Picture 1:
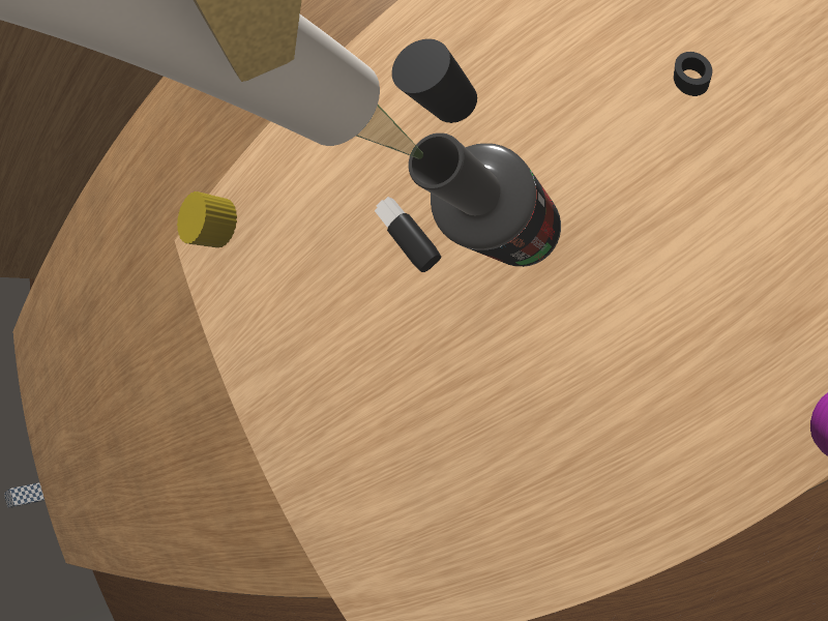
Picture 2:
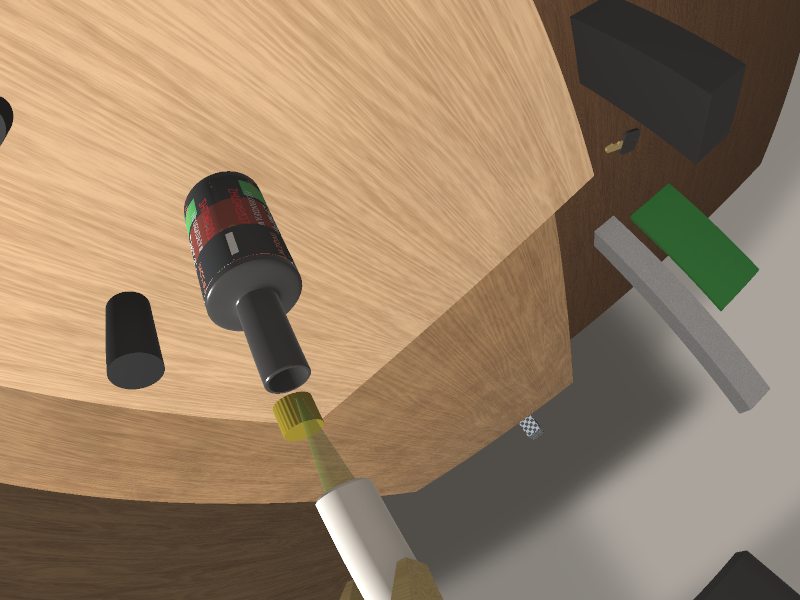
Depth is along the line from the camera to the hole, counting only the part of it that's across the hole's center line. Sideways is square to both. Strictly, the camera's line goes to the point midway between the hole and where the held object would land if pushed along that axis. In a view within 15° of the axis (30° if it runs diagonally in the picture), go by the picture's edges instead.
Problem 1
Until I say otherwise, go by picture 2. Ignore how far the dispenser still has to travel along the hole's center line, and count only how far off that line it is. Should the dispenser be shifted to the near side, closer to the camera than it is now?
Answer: Yes

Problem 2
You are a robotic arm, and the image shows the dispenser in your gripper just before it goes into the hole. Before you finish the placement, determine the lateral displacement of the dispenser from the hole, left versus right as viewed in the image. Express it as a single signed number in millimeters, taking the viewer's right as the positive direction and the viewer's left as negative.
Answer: +0.8 mm

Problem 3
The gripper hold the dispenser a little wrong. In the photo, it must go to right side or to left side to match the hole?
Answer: Left side

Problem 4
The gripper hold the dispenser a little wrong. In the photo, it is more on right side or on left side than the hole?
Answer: Right side
